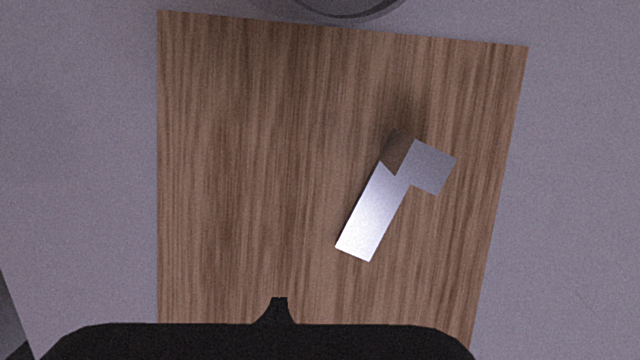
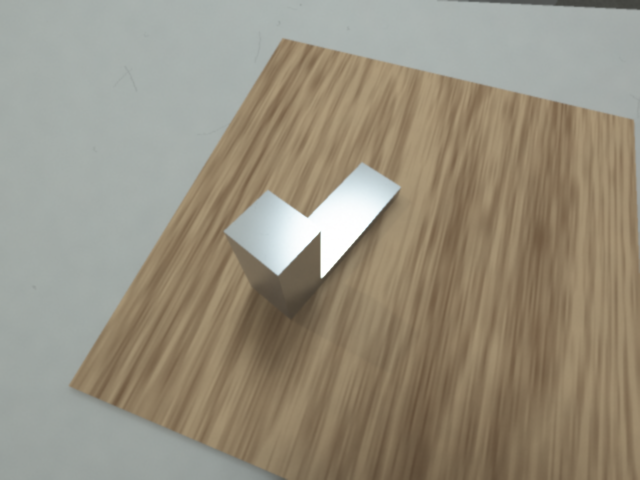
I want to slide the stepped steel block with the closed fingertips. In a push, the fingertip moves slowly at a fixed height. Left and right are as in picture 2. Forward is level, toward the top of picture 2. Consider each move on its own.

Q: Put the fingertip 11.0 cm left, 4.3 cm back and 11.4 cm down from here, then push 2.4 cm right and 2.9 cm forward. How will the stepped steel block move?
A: It slides along with almost no turn.

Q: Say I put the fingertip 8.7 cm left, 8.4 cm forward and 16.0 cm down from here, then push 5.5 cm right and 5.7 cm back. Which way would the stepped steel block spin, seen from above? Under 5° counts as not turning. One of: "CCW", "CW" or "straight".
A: CW

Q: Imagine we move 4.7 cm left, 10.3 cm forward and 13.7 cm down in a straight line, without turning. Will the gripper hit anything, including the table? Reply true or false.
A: false

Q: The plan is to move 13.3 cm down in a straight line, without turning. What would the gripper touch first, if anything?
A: Nothing

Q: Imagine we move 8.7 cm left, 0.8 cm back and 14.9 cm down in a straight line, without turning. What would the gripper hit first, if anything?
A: The stepped steel block
